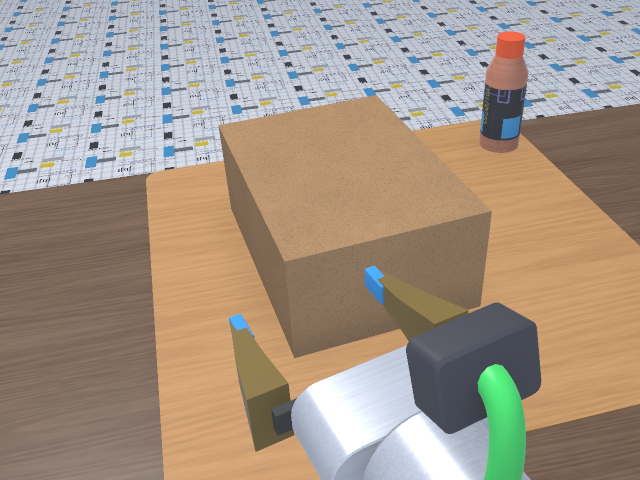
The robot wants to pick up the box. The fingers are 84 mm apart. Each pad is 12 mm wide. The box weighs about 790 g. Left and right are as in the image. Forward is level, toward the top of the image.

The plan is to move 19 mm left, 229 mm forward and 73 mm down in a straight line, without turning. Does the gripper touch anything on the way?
Yes.
